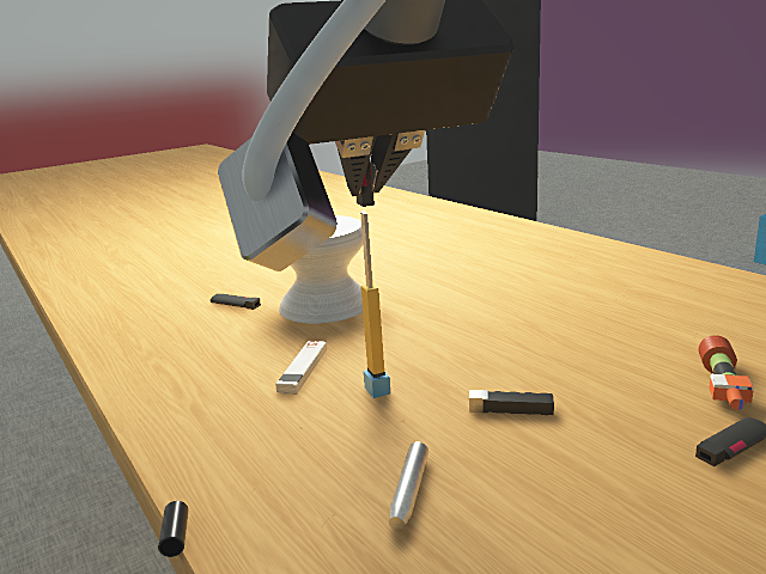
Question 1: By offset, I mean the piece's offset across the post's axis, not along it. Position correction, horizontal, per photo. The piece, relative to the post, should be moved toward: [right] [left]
Left
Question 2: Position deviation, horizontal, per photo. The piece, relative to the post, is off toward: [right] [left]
Right
